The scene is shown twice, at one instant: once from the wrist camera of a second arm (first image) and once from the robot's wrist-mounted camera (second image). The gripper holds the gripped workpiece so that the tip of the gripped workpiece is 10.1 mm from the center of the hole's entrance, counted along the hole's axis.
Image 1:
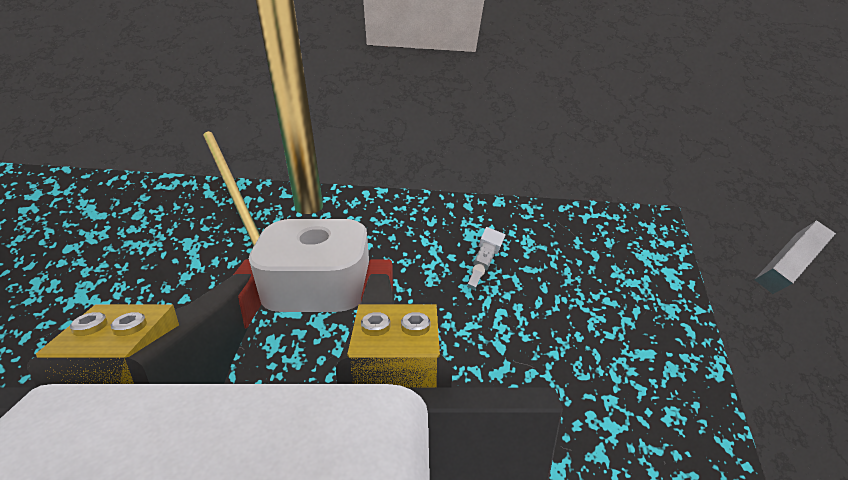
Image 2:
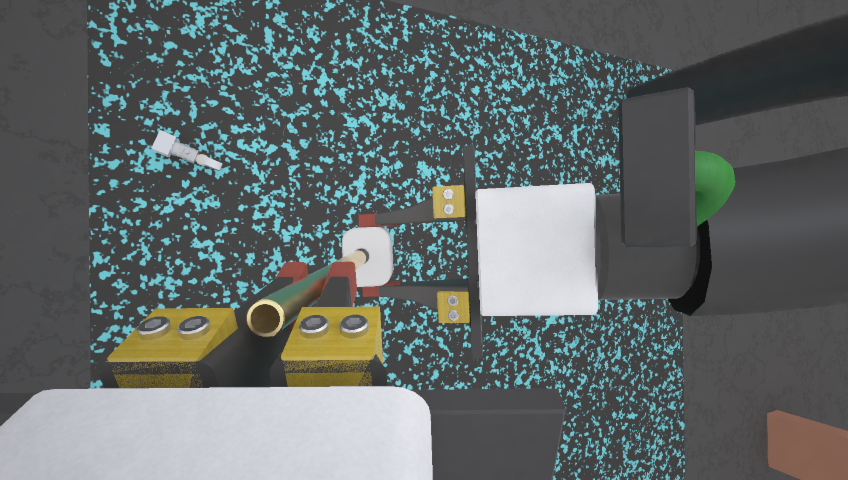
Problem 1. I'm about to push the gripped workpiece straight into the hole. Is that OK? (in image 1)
Yes. It's lined up and straight, so slide it straight in.
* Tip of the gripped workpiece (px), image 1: (309,207)
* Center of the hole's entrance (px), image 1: (313,235)
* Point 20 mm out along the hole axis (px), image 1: (304,176)
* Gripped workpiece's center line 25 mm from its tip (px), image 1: (295,125)
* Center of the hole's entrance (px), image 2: (361,256)
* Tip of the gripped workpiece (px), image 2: (358,258)
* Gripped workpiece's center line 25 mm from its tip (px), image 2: (351,263)
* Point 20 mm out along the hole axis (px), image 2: (355,260)
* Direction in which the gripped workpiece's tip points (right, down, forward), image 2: [0.00, -0.05, 1.00]
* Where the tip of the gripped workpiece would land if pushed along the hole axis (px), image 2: (361,256)
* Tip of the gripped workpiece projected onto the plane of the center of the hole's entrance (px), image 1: (313,235)
